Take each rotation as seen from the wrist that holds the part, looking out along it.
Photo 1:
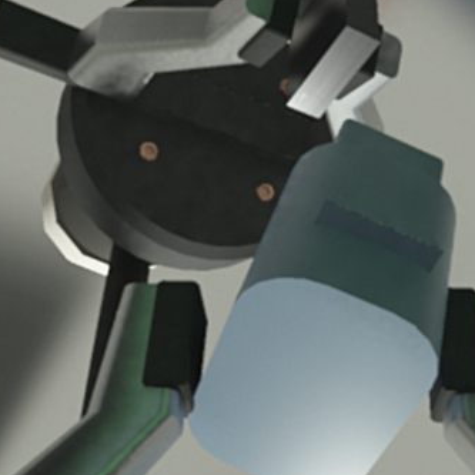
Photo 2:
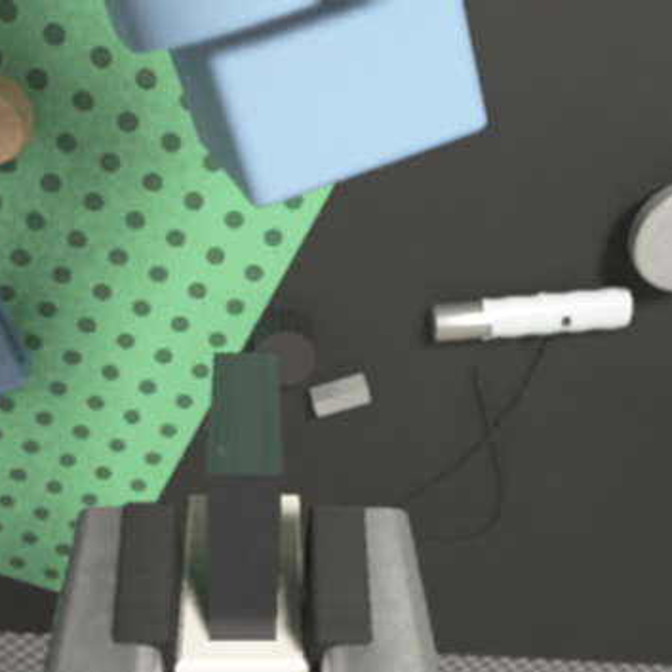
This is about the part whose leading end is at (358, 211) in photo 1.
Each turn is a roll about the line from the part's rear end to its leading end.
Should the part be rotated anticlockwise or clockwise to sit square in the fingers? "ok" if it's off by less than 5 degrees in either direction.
Anticlockwise
